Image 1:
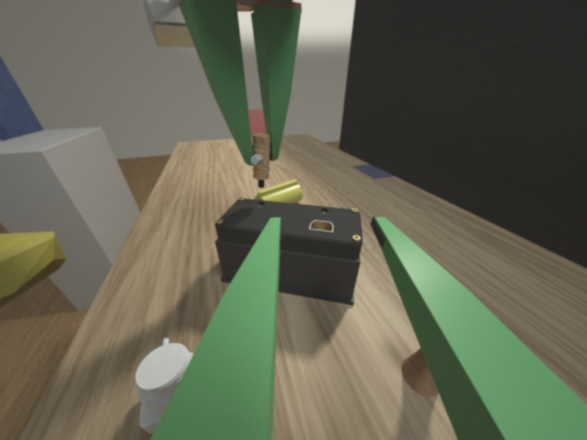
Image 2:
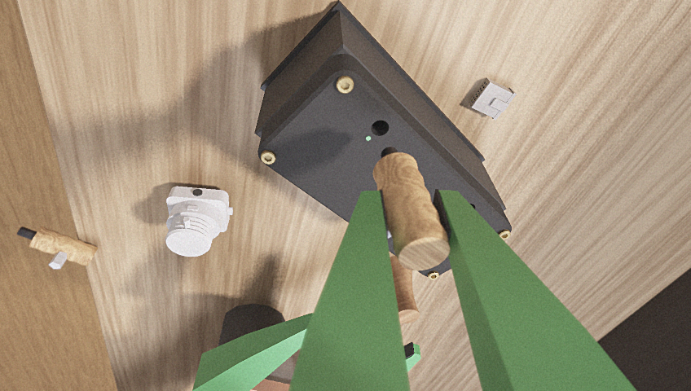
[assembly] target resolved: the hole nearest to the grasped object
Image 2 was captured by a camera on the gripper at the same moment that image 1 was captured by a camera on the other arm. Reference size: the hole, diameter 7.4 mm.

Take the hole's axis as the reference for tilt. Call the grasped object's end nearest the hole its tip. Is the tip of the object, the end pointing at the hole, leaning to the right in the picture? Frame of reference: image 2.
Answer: No

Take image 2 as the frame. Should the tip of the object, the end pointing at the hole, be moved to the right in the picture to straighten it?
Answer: Yes

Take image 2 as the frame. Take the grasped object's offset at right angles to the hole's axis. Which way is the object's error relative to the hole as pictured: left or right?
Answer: Right

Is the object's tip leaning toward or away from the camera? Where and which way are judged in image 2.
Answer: It's leaning toward the camera.

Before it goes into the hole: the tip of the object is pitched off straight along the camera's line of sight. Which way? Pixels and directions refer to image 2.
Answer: Toward the lens
